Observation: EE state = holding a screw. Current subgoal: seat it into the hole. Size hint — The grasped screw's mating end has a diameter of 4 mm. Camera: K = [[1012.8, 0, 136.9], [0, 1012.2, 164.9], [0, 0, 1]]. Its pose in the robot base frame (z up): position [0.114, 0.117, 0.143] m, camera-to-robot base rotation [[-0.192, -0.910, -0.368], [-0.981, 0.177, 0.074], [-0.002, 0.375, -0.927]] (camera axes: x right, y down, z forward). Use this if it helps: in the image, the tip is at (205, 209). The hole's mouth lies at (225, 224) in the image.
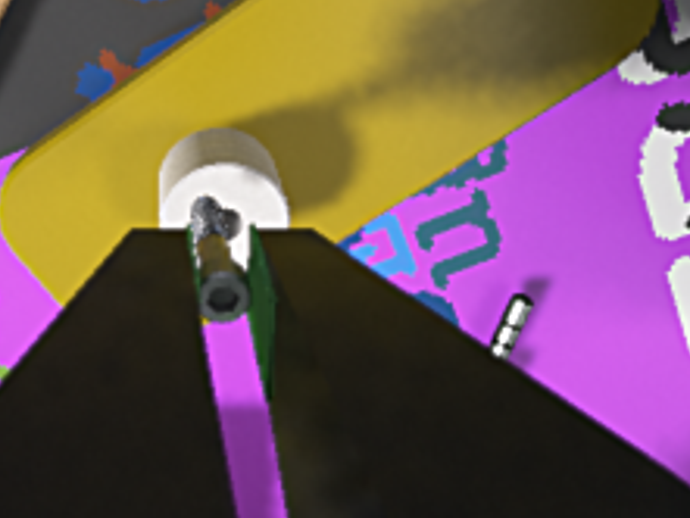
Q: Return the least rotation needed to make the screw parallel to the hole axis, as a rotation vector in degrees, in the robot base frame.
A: [-1, 0, 0]
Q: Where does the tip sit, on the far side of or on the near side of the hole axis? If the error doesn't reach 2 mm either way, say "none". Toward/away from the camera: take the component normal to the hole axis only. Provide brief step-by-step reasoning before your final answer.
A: Tip at (205, 209), hole at (225, 224)
Gap along the axis ≈ 7.9 mm
Pushed straight in, it lands at (202, 184)
Its miss has a component of 43.4 px to the near side
Scale that way ≈ 6.83 px/mm
Offset = 43.4 / 6.83 = 6.4 mm
Answer: near side
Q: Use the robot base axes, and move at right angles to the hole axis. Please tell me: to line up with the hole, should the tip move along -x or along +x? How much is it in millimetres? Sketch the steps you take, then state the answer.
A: Move right ≈ 2.2 mm, along [-0.02, -1.00, 0.00]
Move to the far side ≈ 6.3 mm, along [-1.00, 0.02, 0.00]
x: 2.2 × -0.02 + 6.3 × -1.0 = -6.3 mm
Answer: -x, 6.3 mm
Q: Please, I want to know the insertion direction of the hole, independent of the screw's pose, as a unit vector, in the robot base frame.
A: [0.00, 0.00, -1.00]
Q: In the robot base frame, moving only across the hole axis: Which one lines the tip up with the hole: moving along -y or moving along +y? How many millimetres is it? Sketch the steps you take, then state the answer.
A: Move right ≈ 2.2 mm, along [-0.02, -1.00, 0.00]
Move to the far side ≈ 6.3 mm, along [-1.00, 0.02, 0.00]
y: 2.2 × -1.0 + 6.3 × 0.02 = -2.1 mm
Answer: -y, 2.1 mm
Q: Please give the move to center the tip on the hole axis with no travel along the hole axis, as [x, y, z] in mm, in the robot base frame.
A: [-6.4, -2.1, 0.0]
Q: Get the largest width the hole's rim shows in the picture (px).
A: 37 px
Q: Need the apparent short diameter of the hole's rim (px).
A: 33 px
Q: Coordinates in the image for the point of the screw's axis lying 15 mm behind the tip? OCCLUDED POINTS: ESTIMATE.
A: (216, 265)
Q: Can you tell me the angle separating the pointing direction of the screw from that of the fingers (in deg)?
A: 3°
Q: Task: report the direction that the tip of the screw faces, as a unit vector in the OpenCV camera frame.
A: [-0.02, -0.38, 0.93]
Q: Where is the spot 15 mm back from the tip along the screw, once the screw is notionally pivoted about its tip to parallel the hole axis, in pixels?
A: (213, 265)
